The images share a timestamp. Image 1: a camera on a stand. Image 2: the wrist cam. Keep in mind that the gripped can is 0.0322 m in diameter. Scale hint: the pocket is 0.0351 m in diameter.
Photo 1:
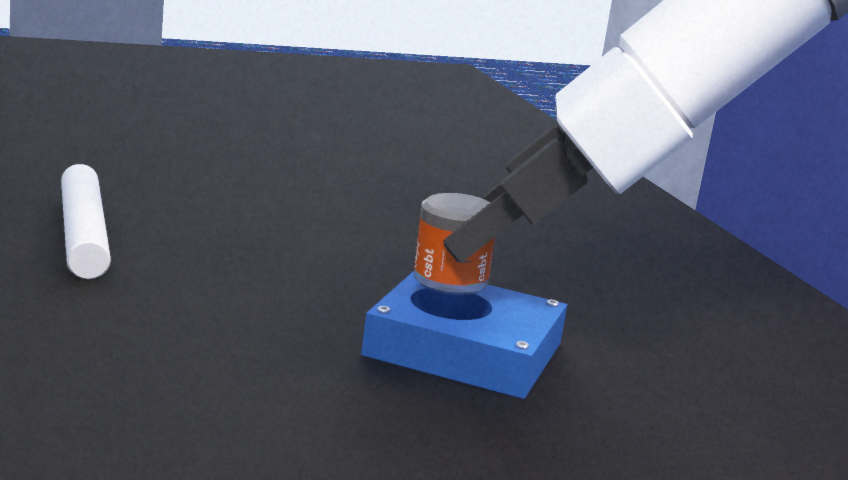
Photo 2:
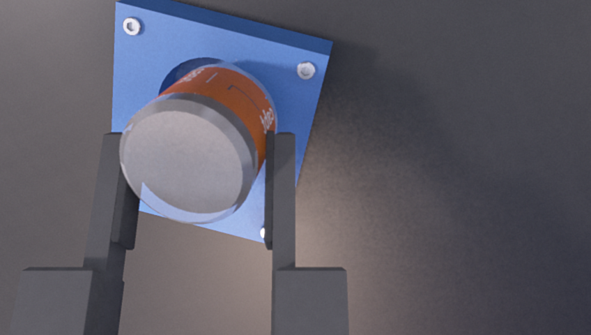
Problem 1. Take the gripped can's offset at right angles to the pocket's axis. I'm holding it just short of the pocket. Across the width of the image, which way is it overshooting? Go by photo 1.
To the left.
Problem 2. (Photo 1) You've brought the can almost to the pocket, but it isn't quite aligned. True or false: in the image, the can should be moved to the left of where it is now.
False
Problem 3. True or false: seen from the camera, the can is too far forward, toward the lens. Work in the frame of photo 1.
False
